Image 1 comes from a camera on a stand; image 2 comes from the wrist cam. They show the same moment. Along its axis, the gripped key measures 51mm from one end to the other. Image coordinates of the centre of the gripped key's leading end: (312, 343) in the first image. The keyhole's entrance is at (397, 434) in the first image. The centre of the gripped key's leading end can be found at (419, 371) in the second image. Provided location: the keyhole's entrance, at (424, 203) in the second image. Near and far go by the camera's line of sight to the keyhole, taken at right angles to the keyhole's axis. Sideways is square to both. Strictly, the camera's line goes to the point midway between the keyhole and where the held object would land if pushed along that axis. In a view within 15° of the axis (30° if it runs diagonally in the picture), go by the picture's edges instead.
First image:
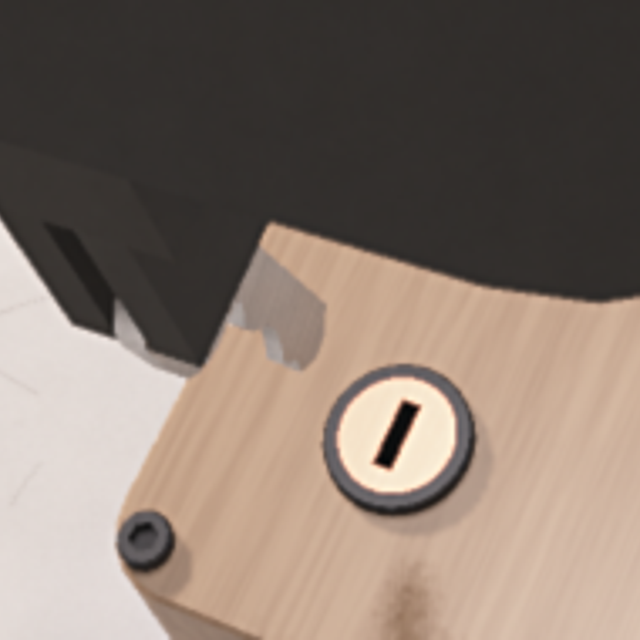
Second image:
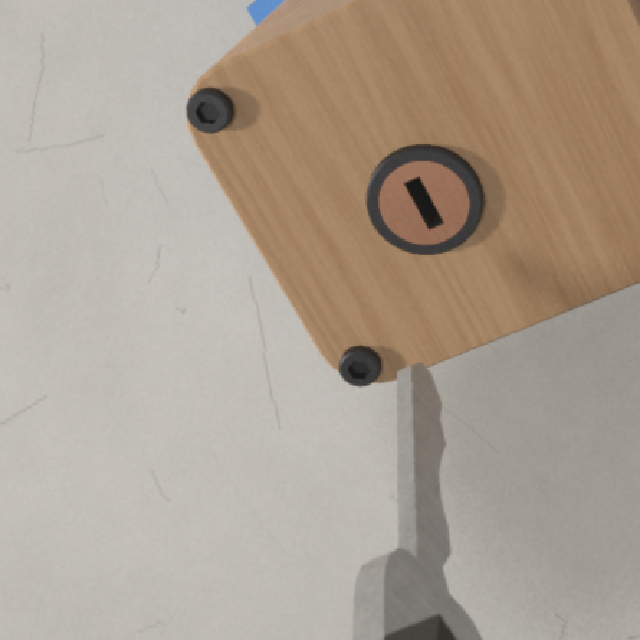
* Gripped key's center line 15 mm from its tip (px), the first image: (272, 311)
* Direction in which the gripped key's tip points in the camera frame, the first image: [0.24, 0.44, 0.87]
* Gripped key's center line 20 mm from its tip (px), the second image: (425, 508)
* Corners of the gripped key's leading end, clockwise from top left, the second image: (408, 368), (422, 361), (431, 374), (417, 380)
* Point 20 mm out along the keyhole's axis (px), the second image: (406, 263)
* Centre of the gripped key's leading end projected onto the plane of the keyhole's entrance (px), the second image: (449, 235)
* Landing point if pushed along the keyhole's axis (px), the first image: (382, 488)

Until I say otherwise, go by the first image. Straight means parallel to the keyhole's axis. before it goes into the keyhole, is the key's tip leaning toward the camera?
no

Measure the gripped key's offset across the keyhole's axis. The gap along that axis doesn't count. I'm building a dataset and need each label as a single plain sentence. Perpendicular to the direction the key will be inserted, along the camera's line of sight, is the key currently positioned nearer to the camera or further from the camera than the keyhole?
It is positioned nearer to the camera.

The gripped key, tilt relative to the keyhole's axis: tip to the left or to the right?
Right

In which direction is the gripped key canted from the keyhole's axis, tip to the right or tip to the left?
Right

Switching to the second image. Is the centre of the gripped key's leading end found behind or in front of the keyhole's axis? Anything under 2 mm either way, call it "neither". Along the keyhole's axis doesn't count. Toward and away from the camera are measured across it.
Behind

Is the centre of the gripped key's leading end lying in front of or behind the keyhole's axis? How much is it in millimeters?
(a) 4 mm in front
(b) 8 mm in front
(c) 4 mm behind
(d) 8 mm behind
c

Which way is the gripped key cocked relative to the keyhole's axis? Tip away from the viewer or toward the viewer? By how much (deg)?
8° toward

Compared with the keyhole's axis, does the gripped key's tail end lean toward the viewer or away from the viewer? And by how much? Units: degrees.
8° away
